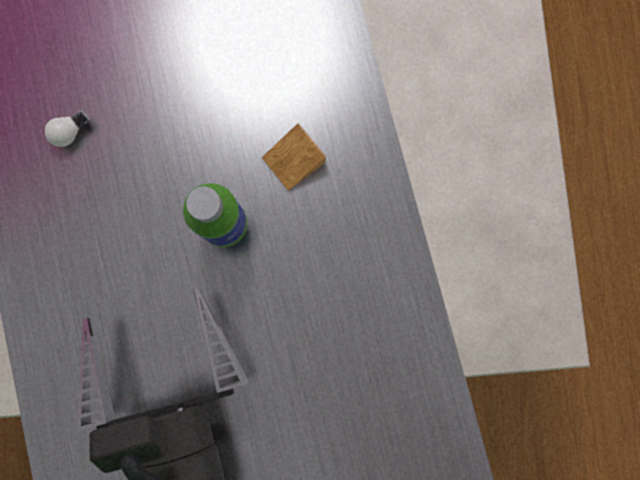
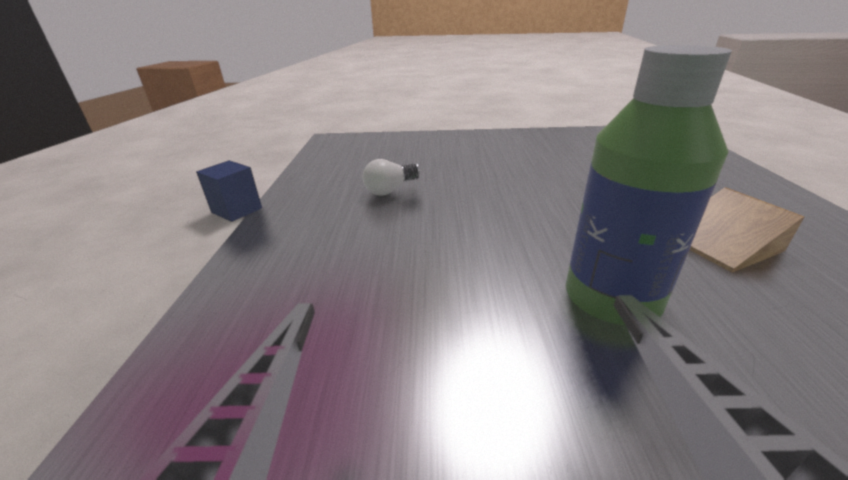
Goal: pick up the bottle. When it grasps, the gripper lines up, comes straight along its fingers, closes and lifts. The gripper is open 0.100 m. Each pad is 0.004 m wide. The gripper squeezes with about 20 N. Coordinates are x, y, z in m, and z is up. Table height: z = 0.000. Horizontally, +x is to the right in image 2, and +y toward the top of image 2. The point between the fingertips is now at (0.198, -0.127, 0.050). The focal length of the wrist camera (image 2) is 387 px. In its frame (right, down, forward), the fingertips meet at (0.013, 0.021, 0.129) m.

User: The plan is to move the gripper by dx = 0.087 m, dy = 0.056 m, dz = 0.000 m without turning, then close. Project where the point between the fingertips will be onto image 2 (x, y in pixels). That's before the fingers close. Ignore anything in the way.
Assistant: (645, 216)

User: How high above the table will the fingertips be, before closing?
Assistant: 0.050 m

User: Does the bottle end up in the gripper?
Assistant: Yes
